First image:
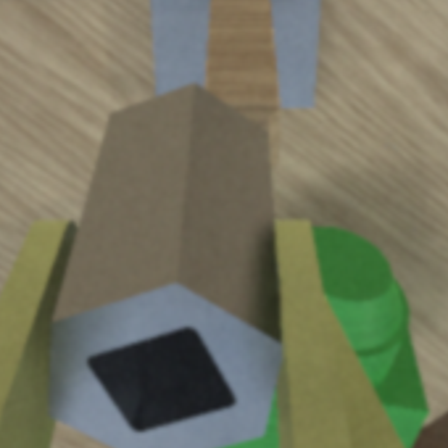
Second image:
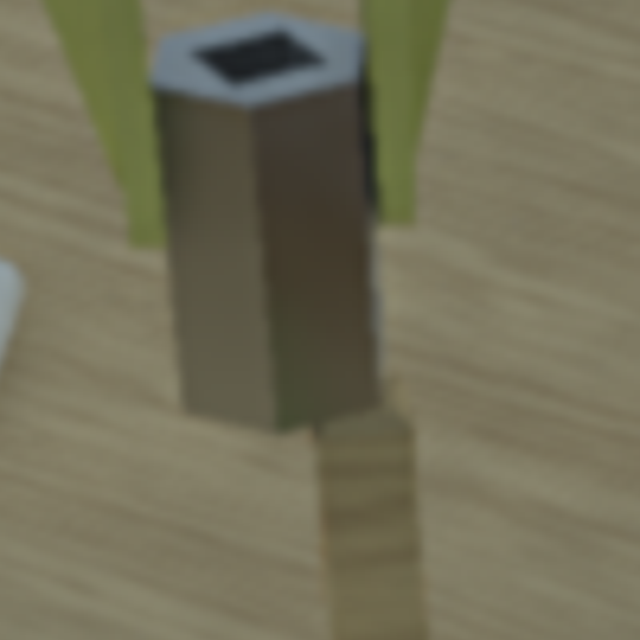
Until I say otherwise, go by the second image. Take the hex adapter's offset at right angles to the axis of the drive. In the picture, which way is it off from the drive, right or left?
left
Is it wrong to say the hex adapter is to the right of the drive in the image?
Yes
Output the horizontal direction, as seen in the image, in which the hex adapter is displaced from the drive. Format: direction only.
left
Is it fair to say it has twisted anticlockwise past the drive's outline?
Yes
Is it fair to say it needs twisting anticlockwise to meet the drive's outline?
No
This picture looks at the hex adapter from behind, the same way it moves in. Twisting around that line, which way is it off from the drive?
Counterclockwise.
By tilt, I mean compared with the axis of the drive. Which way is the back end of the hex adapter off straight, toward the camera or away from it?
Away from the camera, by 2°.
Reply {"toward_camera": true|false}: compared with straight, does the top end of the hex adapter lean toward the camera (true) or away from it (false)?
{"toward_camera": false}
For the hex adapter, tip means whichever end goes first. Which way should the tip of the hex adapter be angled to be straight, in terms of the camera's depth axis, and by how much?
Away from the camera, 2°
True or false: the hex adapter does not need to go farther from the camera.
False
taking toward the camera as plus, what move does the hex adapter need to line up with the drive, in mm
-1 mm
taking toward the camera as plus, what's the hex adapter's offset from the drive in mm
+1 mm
